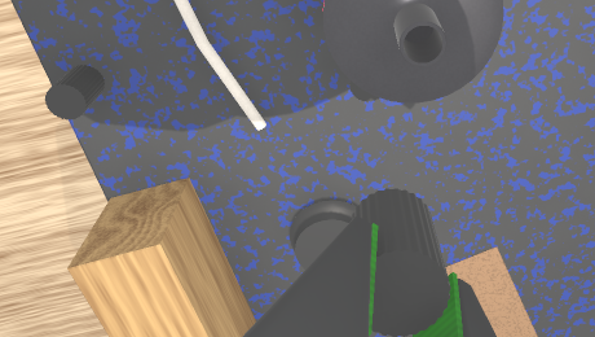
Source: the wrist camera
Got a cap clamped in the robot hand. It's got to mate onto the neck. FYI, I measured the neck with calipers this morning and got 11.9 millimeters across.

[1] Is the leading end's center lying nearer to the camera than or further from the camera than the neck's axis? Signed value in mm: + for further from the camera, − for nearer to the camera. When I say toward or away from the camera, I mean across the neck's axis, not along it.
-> 21.3
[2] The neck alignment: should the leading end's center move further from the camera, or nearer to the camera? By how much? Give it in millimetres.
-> 21.3 mm nearer
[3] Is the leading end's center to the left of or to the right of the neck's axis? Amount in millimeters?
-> 15.4 mm left
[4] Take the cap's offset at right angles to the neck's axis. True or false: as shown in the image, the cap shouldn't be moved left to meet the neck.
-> True
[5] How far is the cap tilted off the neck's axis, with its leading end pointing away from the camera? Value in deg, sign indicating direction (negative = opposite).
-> 6.9
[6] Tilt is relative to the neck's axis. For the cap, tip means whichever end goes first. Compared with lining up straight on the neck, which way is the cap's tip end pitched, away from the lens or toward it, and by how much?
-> Away from the lens, 6.9°
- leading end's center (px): (391, 226)
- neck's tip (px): (423, 44)
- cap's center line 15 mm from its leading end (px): (396, 267)
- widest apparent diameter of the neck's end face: 48 px
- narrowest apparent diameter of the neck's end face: 45 px
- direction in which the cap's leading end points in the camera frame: [-0.09, -0.30, 0.95]
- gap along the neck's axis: 41.5 mm
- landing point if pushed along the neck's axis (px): (380, 132)
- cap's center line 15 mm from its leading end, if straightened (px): (397, 275)
